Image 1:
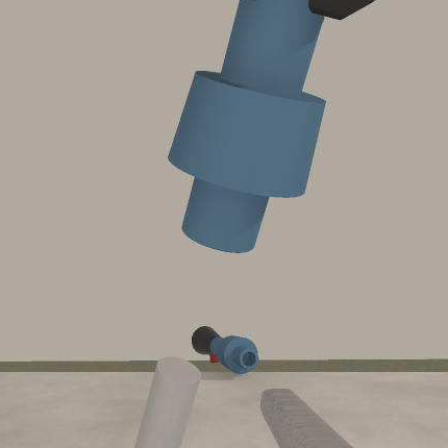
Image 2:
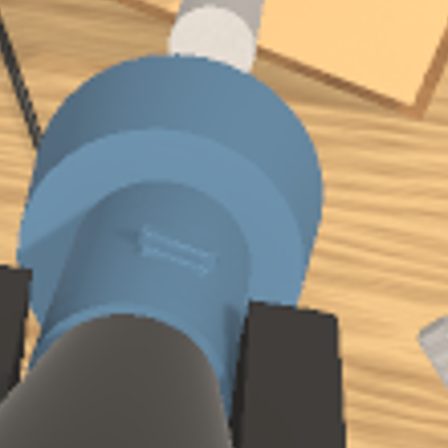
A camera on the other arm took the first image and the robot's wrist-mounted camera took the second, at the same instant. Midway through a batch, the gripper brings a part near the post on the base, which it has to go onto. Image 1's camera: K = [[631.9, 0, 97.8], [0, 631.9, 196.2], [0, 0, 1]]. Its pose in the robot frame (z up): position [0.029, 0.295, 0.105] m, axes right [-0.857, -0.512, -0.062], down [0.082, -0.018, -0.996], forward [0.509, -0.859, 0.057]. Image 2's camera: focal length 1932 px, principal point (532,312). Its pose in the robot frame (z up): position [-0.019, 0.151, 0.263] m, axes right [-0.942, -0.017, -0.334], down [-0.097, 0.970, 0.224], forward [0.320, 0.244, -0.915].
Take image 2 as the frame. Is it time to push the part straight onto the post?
Yes. It's lined up and straight, so guide it straight on.
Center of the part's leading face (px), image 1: (217,237)
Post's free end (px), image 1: (179,370)
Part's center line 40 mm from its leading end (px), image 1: (277,23)
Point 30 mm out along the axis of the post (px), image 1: (216,236)
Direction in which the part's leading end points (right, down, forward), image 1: [-0.20, 0.93, 0.31]
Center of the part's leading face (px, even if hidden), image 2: (192,142)
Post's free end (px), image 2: (212,48)
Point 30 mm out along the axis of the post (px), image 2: (190,141)
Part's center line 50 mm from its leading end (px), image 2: (132,378)
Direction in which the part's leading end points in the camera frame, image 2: [-0.08, -0.42, 0.91]
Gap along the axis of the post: 30.0 mm
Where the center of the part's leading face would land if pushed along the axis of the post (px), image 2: (214,48)
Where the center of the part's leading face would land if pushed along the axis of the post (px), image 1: (179,370)
